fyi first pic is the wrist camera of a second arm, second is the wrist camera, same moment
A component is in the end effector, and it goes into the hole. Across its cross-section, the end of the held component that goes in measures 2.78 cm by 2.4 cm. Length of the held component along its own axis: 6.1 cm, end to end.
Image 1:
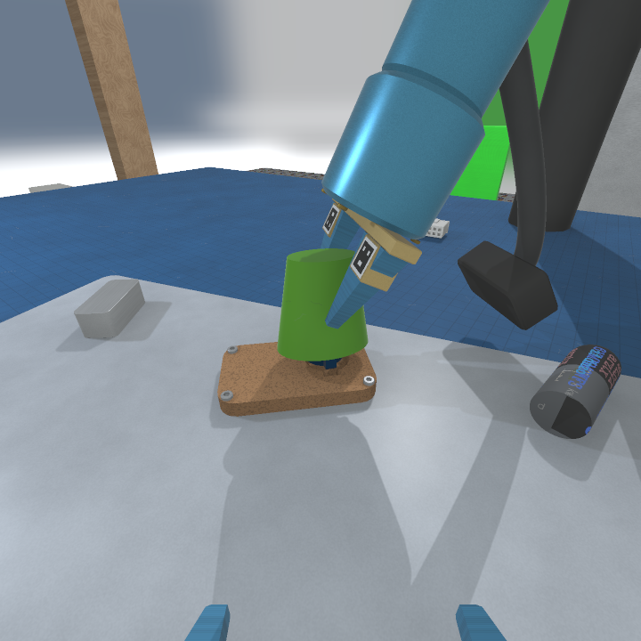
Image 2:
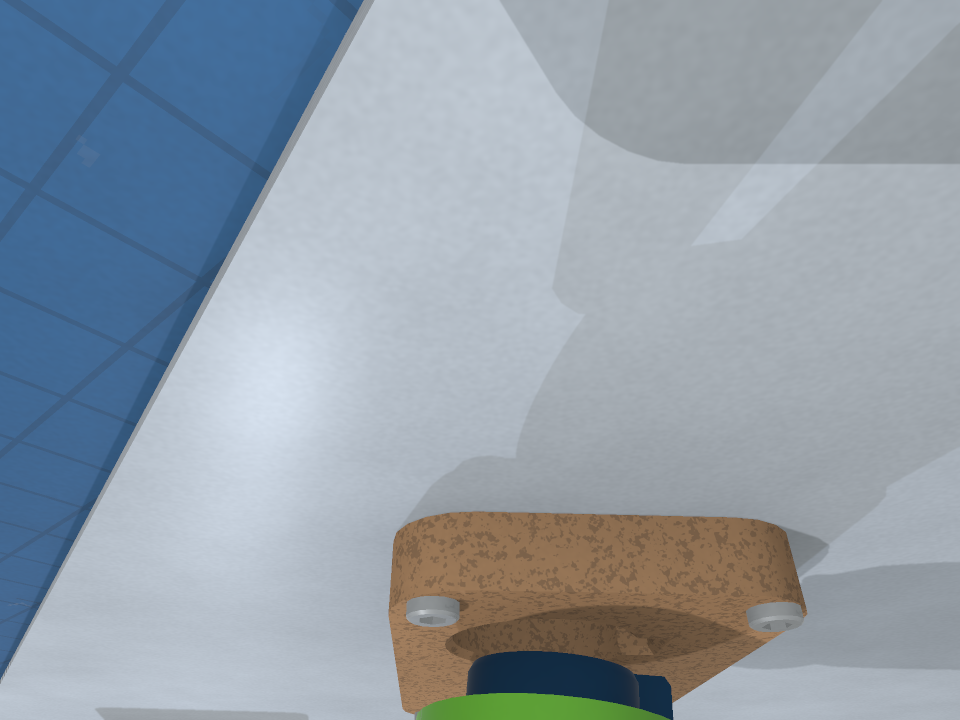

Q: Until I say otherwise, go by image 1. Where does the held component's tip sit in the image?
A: x=323, y=355
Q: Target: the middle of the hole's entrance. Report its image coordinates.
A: x=327, y=357
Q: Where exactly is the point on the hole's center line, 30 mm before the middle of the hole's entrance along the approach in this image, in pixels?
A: x=327, y=314
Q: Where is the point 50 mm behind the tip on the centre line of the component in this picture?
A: x=322, y=275
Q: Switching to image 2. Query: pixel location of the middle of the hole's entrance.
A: x=541, y=645
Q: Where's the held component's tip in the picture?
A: x=552, y=672
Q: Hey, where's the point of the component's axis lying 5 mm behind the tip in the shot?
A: x=551, y=711
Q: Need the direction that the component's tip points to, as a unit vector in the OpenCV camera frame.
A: [0.09, -0.81, 0.59]
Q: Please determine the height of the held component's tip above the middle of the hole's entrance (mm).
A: 3.0 mm
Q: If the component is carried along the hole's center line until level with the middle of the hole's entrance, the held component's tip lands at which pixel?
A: x=551, y=650
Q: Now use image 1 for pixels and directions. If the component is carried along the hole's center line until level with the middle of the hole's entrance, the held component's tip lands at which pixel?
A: x=323, y=359
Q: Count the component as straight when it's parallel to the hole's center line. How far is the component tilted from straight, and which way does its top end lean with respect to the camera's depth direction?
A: 5 degrees, top end away from the camera
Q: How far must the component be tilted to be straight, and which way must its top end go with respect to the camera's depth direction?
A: 5 degrees, top end toward the camera
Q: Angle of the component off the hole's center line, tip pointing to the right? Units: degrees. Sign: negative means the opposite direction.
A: 1
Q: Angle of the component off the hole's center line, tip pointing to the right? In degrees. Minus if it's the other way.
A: 1
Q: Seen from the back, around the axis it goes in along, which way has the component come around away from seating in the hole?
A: Counterclockwise
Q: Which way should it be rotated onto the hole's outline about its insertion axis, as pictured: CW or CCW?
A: CW
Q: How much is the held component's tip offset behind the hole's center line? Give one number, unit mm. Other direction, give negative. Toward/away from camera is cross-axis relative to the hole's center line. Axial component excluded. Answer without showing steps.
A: -2.2
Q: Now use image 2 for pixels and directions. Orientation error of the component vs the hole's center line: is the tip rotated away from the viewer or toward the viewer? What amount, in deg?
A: Away, 1°
